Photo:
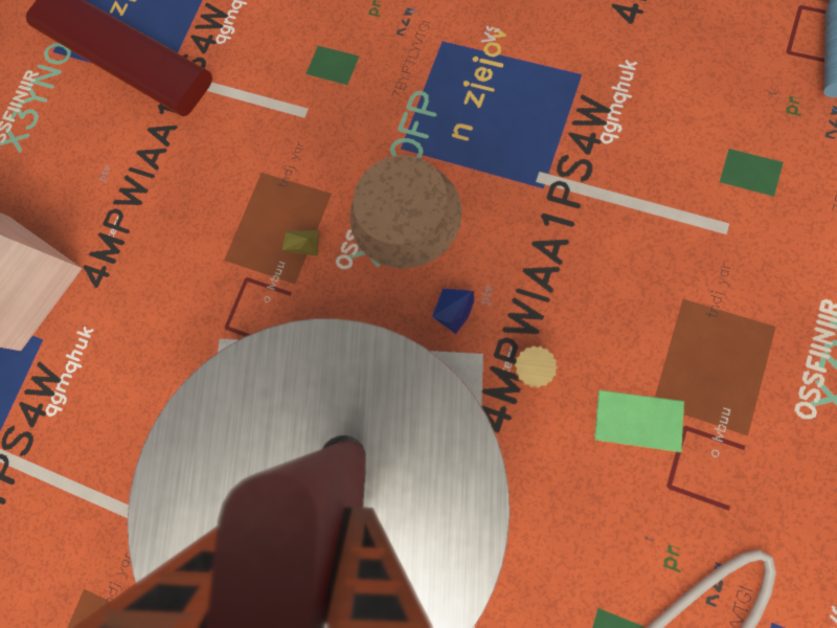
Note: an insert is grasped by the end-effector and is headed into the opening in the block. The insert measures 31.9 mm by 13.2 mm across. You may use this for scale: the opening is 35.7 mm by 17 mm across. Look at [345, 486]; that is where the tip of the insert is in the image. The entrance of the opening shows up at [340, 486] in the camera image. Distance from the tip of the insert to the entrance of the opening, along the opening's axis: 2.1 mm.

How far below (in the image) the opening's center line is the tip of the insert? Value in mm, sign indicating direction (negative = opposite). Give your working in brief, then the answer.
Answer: Tip at [345, 486], opening at [340, 486]
Gap along the axis ≈ 2.1 mm
Pushed straight in, it lands at [345, 486]
Its miss has a component of 0.1 px down in the image
Scale that way ≈ 2.91 px/mm
Offset = 0.1 / 2.91 = 0.0 mm
Final answer: 0.0

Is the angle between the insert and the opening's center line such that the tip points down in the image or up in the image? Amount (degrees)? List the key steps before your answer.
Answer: Tip at [345, 486]
50 mm back along its center line: [329, 507]
If it were straight, that would be at [329, 506]
The difference has a component of 1.7 px down in the image
At about 3.92 px/mm, that's 1.7 / 3.92 = 0.4 mm
Its tail end leans asin(0.4 / 50) = 0° that way
Final answer: 0°

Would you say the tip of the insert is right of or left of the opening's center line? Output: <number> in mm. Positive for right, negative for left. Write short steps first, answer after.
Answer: Tip at [345, 486], opening at [340, 486]
Gap along the axis ≈ 2.1 mm
Pushed straight in, it lands at [345, 486]
Its miss has a component of 5.0 px right
Scale that way ≈ 2.81 px/mm
Offset = 5.0 / 2.81 = 1.8 mm
Final answer: 1.8

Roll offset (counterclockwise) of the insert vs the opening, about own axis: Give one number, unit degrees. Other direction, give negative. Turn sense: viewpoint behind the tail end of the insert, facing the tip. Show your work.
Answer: Across its tip, its midline runs from [326, 485] to [364, 487]
Matched to the opening, that would run from [326, 485] to [364, 487]
So it's rolled about 0°
Final answer: 0

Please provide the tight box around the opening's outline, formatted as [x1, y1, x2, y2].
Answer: [314, 435, 366, 538]

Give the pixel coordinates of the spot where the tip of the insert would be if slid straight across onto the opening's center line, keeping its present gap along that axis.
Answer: [340, 486]
